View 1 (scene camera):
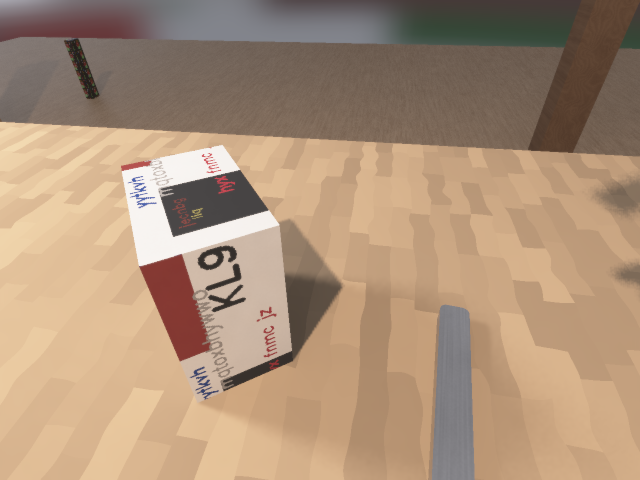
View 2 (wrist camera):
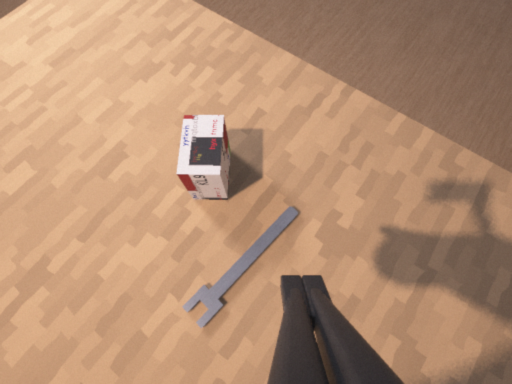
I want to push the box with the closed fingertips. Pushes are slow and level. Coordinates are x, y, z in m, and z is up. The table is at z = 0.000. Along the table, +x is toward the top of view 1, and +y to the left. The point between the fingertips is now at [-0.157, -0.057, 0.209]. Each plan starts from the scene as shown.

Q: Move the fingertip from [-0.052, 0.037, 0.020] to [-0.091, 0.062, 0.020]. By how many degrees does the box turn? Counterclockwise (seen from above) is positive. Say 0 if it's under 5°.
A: -29

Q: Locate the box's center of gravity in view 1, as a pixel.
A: [210, 267]

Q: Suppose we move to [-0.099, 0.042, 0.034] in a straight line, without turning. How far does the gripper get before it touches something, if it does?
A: All the way

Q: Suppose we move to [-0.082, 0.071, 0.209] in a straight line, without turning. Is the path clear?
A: Yes.

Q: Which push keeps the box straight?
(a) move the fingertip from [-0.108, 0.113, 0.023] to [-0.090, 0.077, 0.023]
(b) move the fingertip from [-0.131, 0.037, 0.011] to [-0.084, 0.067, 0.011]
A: (b)

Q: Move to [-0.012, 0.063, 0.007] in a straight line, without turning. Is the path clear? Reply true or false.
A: false
